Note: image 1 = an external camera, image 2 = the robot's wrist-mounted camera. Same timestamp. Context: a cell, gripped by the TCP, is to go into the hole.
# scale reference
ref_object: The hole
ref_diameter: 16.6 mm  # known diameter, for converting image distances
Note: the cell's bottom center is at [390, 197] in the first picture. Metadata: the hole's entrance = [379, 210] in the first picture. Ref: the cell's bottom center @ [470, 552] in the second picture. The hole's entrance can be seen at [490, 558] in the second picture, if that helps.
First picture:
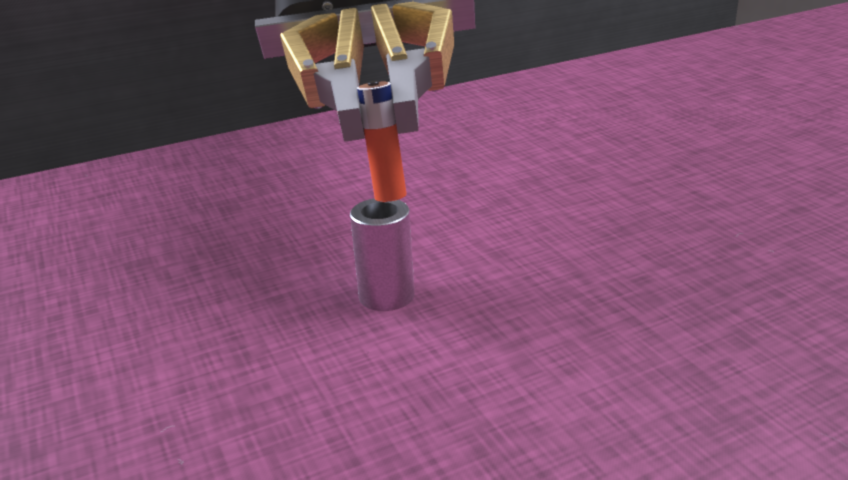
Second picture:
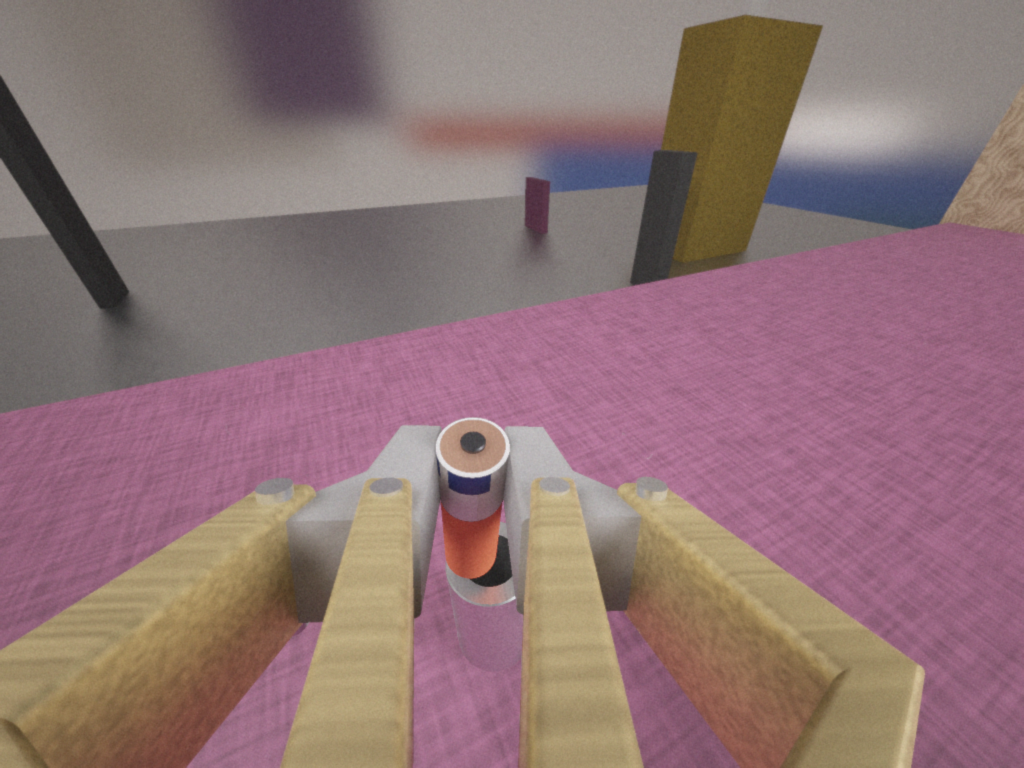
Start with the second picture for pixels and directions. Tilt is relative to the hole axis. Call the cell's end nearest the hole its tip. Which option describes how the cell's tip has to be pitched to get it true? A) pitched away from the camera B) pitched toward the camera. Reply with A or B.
B

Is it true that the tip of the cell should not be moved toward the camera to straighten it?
No

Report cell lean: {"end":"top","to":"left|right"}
{"end":"top","to":"right"}

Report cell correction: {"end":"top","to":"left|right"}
{"end":"top","to":"left"}

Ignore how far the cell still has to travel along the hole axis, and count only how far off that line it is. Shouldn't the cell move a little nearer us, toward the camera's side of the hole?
No

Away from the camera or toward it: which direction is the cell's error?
Toward the camera.

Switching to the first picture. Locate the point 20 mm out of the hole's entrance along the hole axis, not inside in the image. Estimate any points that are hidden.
[376, 169]

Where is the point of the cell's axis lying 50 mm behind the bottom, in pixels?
[373, 84]

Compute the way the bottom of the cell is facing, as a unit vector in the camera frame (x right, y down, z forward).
[0.13, 0.93, 0.35]

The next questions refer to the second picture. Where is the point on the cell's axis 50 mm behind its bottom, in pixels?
[473, 444]

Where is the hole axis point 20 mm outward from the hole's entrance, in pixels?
[488, 516]

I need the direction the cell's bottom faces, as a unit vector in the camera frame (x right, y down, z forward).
[-0.08, 0.72, 0.69]

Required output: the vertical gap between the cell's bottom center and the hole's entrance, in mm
6 mm

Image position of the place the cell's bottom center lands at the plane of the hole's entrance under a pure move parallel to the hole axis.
[472, 563]

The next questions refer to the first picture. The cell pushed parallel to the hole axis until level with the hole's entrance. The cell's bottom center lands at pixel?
[391, 208]
